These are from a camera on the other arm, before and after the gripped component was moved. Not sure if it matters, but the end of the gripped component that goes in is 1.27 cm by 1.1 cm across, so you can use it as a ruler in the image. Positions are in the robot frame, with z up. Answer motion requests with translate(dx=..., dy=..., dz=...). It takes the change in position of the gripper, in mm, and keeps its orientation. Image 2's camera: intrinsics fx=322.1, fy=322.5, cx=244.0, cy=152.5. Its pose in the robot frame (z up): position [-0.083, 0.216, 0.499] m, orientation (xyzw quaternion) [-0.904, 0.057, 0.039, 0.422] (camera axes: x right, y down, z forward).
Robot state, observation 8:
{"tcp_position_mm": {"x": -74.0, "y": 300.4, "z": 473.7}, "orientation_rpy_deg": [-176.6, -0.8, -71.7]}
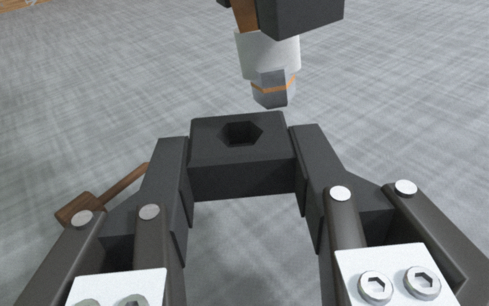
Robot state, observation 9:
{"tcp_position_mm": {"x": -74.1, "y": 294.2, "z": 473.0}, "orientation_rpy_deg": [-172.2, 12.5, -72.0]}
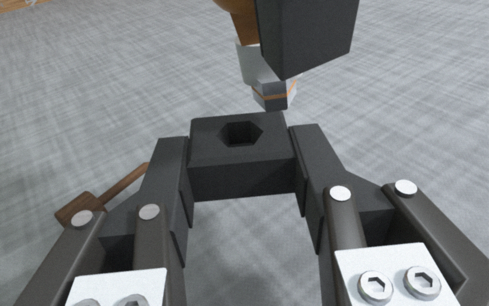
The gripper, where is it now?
{"x": -74.1, "y": 294.2, "z": 473.0}
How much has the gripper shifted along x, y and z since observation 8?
{"x": -0.1, "y": -6.2, "z": -0.7}
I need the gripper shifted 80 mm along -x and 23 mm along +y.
translate(dx=-80.0, dy=23.0, dz=0.0)
